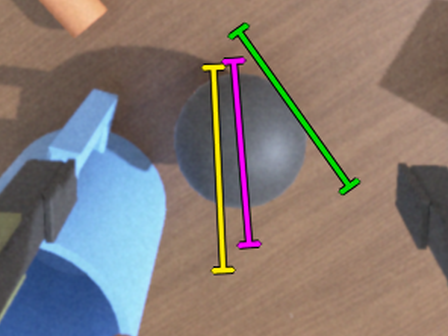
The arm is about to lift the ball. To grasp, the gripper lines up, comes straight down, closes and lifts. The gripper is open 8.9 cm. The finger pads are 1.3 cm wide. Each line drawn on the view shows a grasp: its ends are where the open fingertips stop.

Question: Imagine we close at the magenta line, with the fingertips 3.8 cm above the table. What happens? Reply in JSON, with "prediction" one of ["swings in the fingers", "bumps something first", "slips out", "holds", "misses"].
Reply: {"prediction": "holds"}
